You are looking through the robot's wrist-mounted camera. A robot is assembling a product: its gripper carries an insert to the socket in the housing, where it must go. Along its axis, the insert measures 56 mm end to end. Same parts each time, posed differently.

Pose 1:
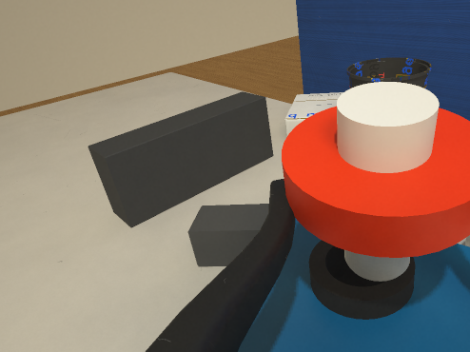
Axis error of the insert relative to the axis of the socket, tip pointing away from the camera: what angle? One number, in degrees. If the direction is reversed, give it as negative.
8
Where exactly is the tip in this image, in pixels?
x=376, y=256
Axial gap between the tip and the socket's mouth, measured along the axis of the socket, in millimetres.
3.2 mm

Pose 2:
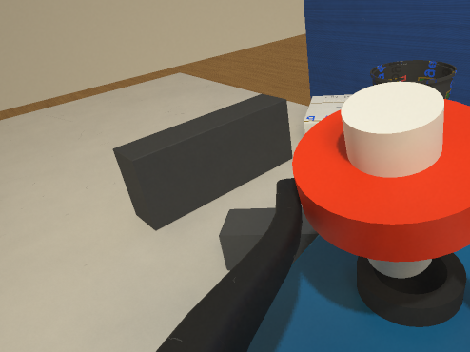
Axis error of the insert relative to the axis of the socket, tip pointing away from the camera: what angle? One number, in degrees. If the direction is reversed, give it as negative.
11
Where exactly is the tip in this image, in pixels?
x=398, y=252
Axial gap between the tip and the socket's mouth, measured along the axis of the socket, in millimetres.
6.6 mm

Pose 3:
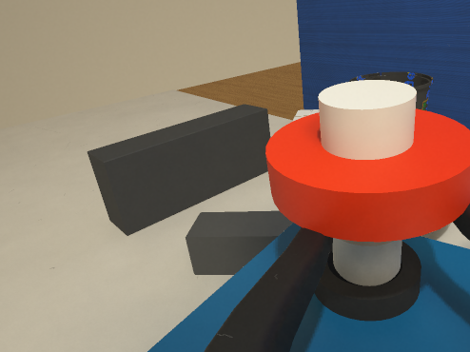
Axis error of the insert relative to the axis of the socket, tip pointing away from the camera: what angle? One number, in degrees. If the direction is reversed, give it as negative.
4
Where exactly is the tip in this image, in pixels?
x=366, y=263
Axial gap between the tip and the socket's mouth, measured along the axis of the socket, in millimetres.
0.8 mm

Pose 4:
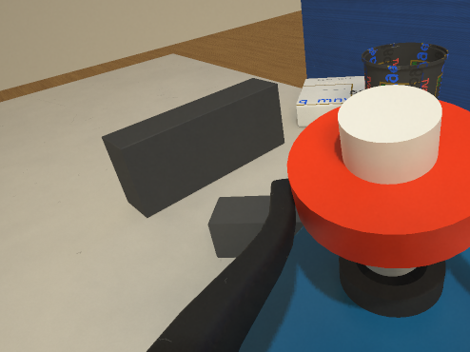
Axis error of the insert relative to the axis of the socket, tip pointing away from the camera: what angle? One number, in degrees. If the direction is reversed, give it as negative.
11
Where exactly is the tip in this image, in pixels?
x=390, y=250
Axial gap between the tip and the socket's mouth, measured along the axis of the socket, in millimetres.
4.3 mm

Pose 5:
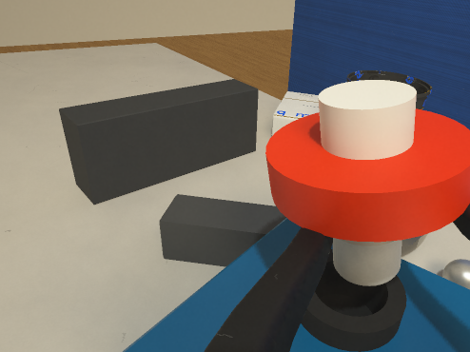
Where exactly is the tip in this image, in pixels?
x=366, y=263
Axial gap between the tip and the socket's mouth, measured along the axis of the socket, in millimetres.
6.1 mm

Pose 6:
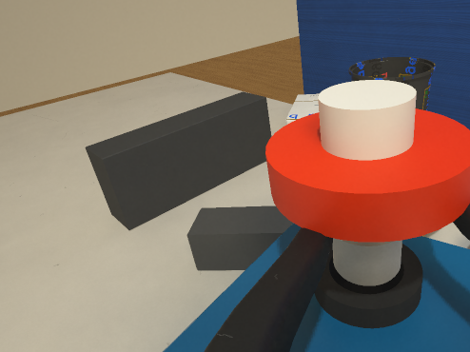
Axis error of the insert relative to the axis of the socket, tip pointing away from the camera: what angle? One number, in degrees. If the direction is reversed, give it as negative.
0
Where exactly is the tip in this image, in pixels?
x=366, y=263
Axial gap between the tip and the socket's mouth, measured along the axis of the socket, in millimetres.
2.6 mm

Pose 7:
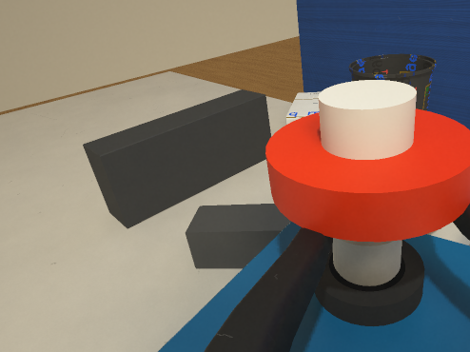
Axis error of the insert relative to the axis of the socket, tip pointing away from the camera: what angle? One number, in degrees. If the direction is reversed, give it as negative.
0
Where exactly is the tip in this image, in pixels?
x=366, y=263
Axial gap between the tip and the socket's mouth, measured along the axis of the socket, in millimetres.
0.2 mm

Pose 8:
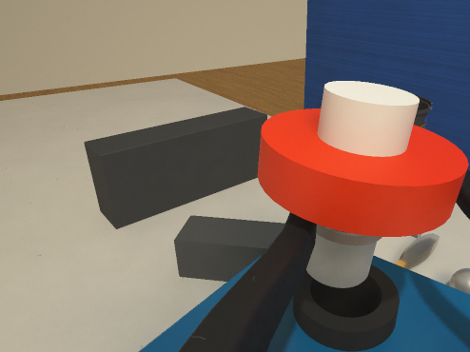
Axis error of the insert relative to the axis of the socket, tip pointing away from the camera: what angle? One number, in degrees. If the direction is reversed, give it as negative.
-1
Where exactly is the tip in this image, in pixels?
x=335, y=265
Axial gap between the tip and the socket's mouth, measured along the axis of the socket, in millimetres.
12.1 mm
